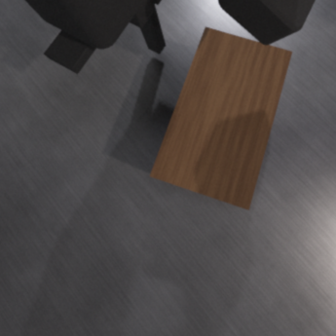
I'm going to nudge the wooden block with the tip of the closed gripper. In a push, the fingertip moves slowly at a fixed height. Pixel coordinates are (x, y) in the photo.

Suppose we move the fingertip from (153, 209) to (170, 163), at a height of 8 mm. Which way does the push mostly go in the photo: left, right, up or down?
up

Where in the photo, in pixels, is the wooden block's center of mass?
(222, 120)

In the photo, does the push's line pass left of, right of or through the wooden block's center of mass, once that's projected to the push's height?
Left of it

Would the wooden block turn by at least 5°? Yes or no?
Yes
